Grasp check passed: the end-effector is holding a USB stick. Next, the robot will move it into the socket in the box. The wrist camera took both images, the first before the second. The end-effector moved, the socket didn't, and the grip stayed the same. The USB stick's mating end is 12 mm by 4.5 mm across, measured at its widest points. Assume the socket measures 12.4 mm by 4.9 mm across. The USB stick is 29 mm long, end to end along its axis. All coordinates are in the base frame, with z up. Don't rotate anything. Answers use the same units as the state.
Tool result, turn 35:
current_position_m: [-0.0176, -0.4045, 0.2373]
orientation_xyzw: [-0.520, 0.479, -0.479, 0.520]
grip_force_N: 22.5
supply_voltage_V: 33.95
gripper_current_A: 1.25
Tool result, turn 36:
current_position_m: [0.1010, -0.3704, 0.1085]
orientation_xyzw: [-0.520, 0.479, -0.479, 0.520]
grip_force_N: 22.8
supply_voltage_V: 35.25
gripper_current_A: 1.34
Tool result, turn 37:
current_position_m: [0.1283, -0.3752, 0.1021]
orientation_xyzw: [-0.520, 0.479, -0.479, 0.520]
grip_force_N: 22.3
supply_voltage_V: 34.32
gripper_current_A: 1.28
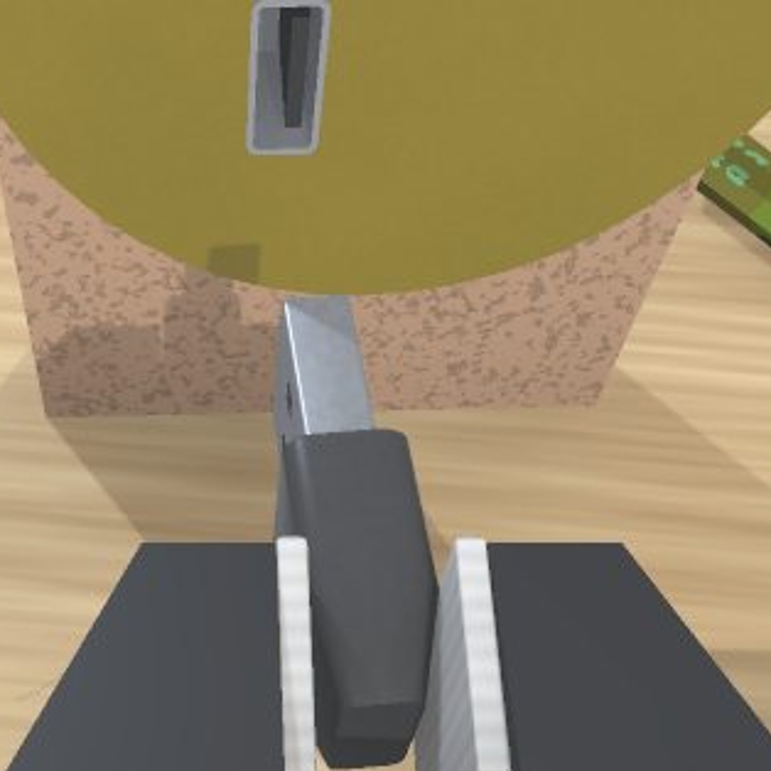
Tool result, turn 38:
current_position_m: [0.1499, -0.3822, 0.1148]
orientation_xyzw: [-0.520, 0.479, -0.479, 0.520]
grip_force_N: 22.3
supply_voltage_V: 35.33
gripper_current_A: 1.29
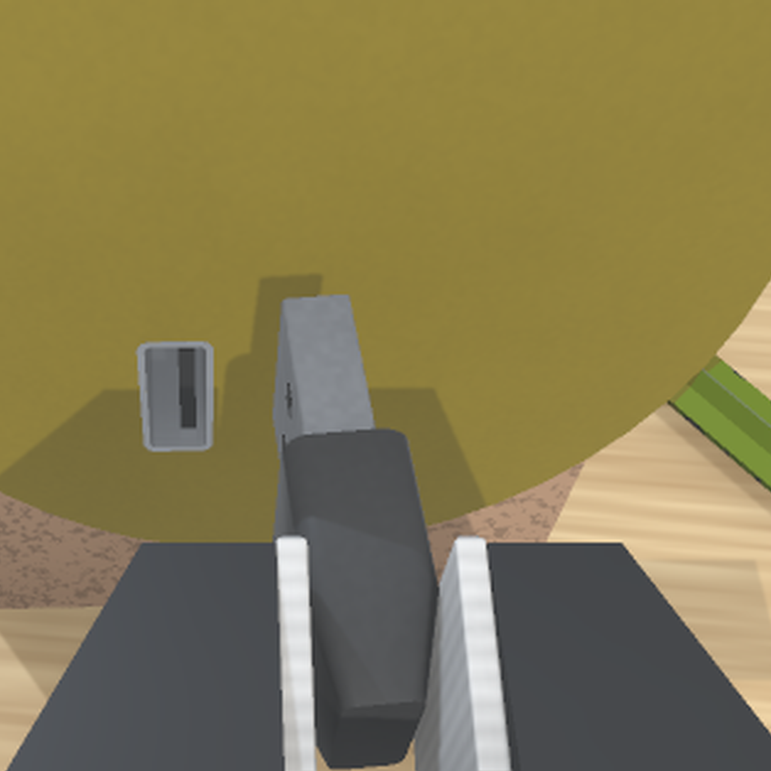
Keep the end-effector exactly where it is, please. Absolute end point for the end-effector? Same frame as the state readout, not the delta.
[0.1499, -0.3822, 0.1148]
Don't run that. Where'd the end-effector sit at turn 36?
[0.1010, -0.3704, 0.1085]
